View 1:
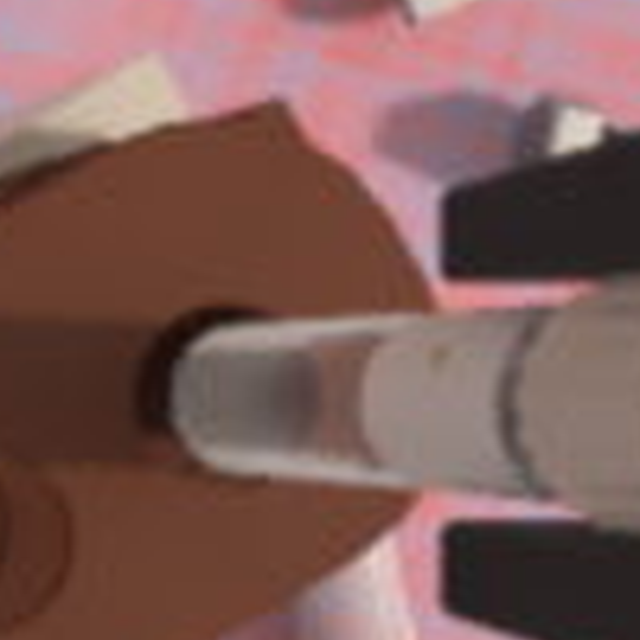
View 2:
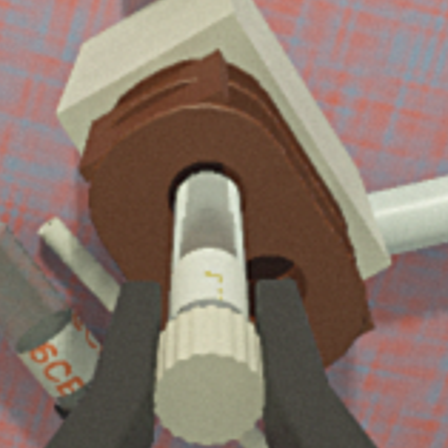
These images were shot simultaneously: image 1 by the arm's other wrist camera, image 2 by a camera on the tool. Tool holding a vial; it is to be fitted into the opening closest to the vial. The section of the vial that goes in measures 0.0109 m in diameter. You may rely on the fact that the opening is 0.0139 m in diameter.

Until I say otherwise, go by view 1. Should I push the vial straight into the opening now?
Yes. It's lined up and straight, so guide it straight in.
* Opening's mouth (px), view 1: [226, 396]
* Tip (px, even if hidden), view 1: [240, 398]
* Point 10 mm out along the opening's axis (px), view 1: [278, 397]
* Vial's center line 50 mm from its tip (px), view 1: [582, 403]
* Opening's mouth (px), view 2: [207, 197]
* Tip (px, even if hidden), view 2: [207, 199]
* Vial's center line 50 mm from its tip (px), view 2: [208, 328]
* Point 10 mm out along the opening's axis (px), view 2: [207, 218]
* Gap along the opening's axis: 1.9 mm
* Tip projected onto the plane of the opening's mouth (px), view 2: [207, 195]
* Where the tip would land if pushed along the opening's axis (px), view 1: [231, 398]
